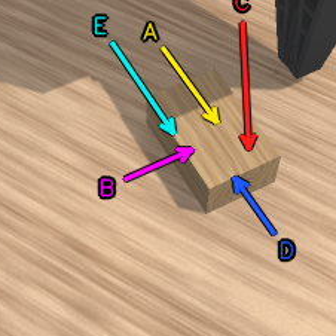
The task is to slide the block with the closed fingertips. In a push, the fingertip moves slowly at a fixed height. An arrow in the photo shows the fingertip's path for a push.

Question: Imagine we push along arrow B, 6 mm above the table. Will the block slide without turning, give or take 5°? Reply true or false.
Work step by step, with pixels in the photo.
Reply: The push goes from [125, 179] to [190, 150].
In the photo, it goes mostly right.
The center of mass is at [210, 139].
The push's line passes through the center of mass.
Pushing right, through the center of mass, slides it with almost no turn.
Answer: true
